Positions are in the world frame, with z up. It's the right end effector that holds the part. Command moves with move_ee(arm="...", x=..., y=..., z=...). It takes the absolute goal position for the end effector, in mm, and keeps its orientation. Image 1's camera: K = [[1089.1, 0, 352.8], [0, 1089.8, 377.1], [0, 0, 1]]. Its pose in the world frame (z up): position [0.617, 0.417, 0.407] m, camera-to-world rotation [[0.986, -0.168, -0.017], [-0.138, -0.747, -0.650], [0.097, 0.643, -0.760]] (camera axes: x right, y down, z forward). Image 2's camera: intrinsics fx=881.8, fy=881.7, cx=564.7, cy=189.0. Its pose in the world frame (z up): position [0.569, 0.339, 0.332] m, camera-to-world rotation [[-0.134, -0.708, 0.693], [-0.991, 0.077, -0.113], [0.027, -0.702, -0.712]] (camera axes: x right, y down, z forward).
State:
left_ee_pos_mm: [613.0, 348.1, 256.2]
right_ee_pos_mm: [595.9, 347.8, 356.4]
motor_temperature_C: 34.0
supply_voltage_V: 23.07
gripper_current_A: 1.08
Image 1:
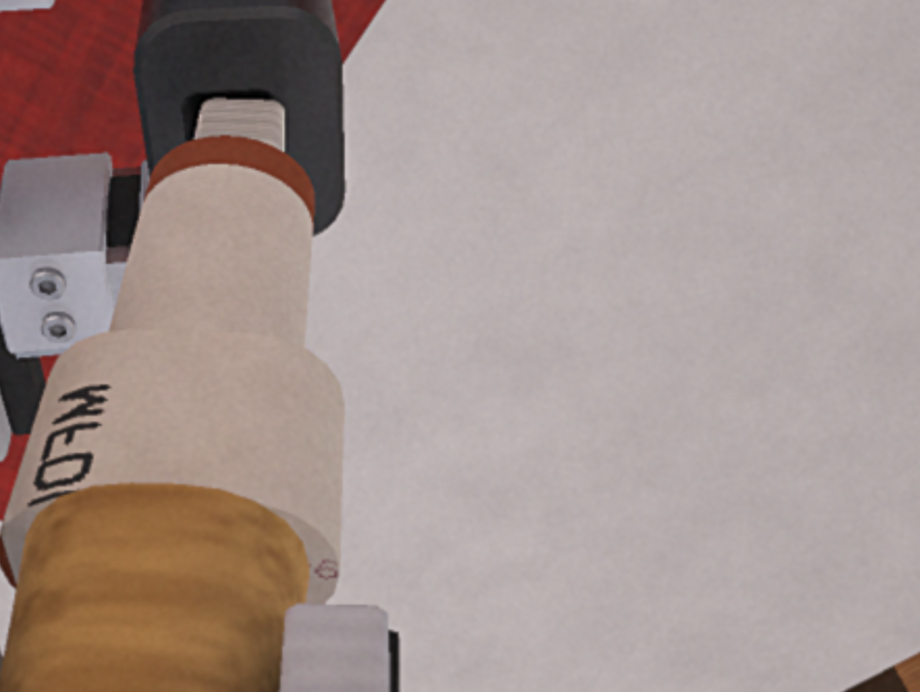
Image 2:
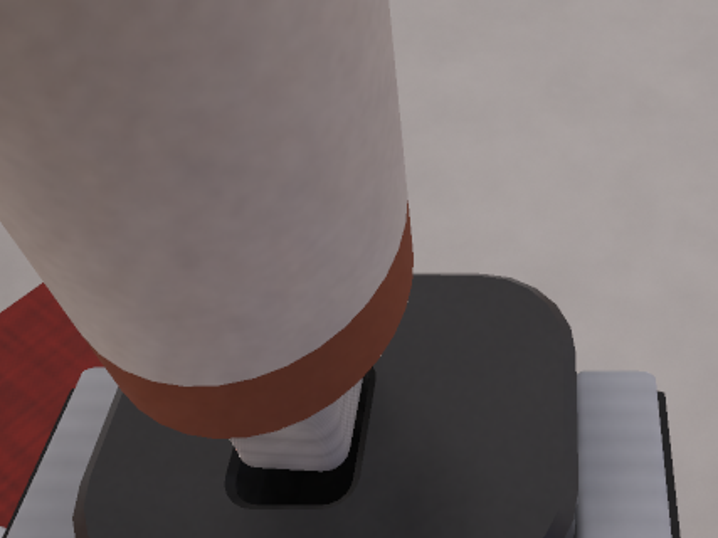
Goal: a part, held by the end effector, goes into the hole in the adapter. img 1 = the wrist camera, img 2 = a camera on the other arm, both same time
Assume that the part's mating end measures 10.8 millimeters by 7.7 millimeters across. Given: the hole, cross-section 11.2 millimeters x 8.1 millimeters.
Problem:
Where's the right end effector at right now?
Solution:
[595.9, 347.8, 356.4]
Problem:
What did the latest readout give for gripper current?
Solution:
1.08 A
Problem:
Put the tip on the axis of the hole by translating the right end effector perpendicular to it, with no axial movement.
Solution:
move_ee(arm="right", x=594.2, y=348.0, z=356.4)
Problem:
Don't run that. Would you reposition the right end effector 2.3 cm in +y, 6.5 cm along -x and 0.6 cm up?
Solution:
move_ee(arm="right", x=530.9, y=370.8, z=362.4)
